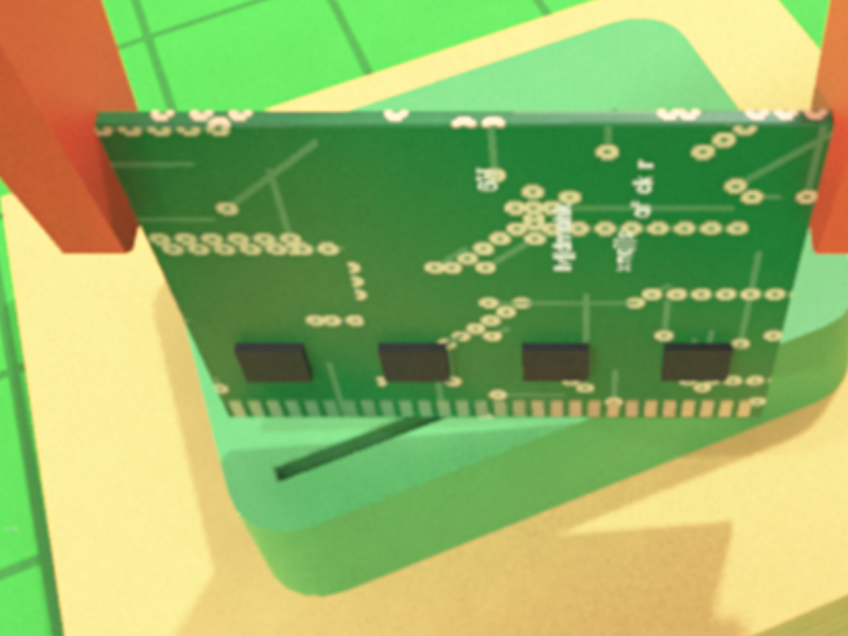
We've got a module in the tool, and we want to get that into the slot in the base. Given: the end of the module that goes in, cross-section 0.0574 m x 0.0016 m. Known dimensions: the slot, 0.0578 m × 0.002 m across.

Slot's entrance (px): [522, 379]
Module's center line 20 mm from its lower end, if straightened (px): [466, 296]
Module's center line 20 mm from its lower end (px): [485, 315]
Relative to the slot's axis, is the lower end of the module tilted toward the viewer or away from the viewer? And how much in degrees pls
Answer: 7.8 deg away
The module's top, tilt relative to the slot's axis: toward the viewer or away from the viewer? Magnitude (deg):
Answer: 7.8 deg toward
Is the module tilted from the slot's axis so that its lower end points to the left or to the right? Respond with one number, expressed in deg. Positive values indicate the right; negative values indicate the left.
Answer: -3.8
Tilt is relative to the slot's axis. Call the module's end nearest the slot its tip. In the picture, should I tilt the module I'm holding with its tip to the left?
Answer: No
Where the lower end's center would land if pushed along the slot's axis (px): [499, 426]
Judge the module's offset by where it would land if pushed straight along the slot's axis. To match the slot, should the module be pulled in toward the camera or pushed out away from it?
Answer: Pushed out
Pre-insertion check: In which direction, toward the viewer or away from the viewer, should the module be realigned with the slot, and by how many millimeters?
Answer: Away from the viewer, 5.5 mm
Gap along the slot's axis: 2.9 mm
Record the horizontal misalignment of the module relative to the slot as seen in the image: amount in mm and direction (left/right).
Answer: 3.8 mm left
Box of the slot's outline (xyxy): [277, 286, 754, 479]
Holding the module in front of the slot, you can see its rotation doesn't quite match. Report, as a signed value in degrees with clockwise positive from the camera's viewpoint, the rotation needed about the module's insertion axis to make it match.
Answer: -22.0 degrees
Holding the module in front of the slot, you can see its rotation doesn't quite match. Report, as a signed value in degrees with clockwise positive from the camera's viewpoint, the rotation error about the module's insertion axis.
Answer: +22.0 degrees
